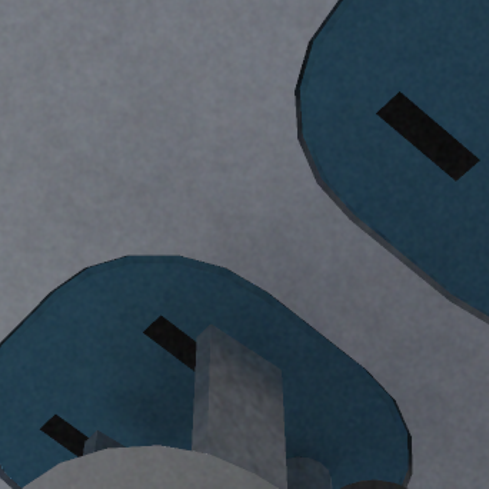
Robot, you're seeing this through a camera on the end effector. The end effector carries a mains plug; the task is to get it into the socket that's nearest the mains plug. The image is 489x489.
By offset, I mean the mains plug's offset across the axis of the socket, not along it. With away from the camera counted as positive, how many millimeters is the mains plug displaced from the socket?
-2.4 mm

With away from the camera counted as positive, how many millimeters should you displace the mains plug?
2.4 mm

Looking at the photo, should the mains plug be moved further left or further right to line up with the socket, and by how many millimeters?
Further left, 3.4 mm

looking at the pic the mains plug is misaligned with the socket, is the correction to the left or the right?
to the left

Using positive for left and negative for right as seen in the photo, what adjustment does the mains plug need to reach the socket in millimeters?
+3.4 mm

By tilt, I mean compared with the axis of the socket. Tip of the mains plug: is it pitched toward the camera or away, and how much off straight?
Toward, 2°

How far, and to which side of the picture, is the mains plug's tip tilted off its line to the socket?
7° to the left

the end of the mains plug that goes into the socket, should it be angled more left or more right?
right
